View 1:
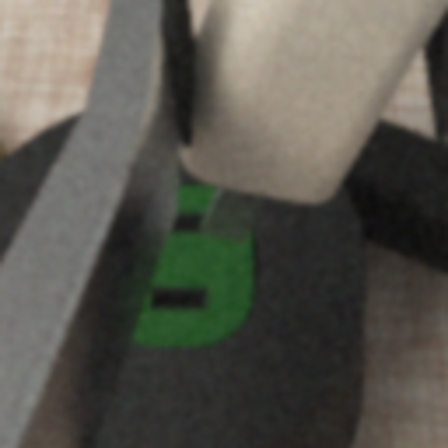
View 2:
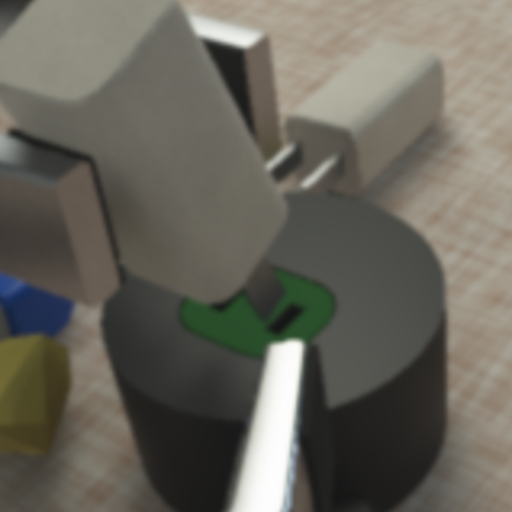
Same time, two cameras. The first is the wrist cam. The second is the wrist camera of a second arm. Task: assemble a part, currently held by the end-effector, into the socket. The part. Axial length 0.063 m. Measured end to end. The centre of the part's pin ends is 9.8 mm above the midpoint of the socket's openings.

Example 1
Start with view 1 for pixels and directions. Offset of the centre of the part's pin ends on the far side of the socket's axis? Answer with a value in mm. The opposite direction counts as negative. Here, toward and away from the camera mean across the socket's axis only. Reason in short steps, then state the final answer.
View 1: tip at [222, 196], socket at [180, 259]
View 2: tip at [243, 294], socket at [256, 307]
Let g be the gap along the axis, d the offset away from view 1's camera, and s the offset to the right in view 1
s ≈ 7.4 mm
In view 1 it looks 7.4 mm out along the axis: 0.53 g + 0.85 d - 0.04 s = 7.4
In view 2 it looks 2.4 mm out along the axis: 0.76 g - 0.36 d - 0.53 s = 2.4
Solving: g = 9.7 mm, d = 3.0 mm
Answer: 3.0
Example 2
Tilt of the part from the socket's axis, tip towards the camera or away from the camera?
away
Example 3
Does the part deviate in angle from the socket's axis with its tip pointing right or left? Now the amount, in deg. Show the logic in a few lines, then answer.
Tip at [222, 196]
30 mm back along its center line: [287, 63]
If it were straight, that would be at [204, 56]
The difference has a component of 80.8 px right
At about 8.09 px/mm, that's 80.8 / 8.09 = 10.0 mm
Its back end leans asin(10.0 / 30) = 19° that way, so its tip points left
Answer: left, 19°
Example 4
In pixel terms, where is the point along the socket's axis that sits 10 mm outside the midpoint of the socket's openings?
[173, 220]
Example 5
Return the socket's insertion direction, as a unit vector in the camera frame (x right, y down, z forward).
[0.12, 0.71, 0.69]
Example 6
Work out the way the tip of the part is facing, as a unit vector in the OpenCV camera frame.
[-0.22, 0.68, 0.70]
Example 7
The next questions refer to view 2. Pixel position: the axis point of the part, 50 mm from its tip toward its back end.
[116, 97]
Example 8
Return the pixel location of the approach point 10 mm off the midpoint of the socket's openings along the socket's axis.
[249, 263]
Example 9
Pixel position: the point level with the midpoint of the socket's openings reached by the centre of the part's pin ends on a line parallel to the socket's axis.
[251, 338]
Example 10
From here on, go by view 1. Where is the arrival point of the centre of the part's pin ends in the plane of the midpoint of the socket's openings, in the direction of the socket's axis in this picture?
[227, 234]
